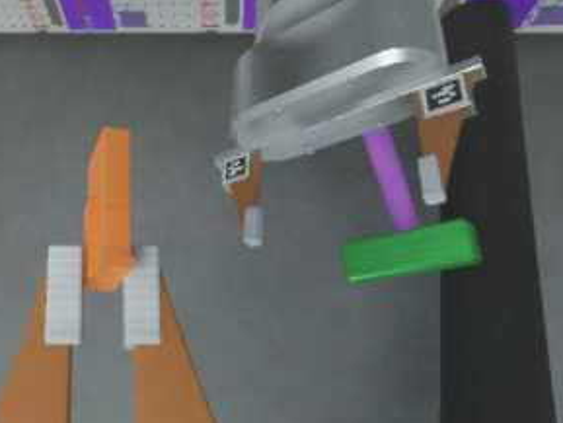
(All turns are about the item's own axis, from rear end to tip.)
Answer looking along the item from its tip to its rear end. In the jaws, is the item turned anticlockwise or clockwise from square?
Anticlockwise
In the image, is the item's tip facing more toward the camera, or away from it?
Away
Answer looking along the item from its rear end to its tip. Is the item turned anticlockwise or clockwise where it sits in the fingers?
Clockwise
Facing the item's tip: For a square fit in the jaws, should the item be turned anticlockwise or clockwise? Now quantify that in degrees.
13 deg clockwise
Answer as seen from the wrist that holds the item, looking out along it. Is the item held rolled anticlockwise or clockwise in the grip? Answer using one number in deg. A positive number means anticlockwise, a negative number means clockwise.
-13
